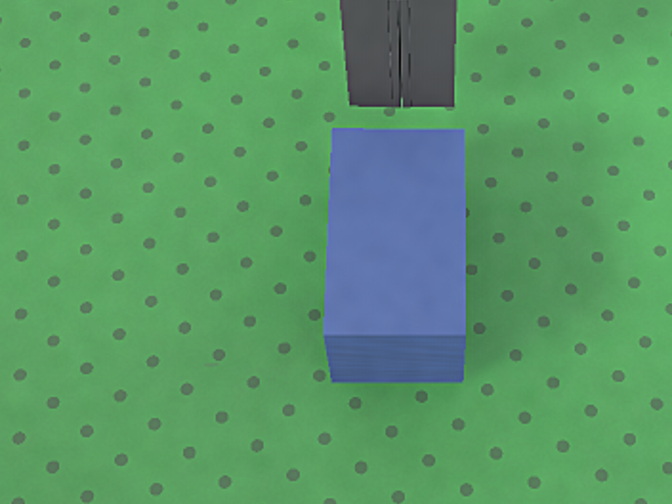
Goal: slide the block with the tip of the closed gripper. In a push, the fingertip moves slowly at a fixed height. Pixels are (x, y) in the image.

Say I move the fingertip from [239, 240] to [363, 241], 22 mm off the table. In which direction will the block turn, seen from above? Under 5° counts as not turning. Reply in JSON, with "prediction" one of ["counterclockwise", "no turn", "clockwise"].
{"prediction": "no turn"}

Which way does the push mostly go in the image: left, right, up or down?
right
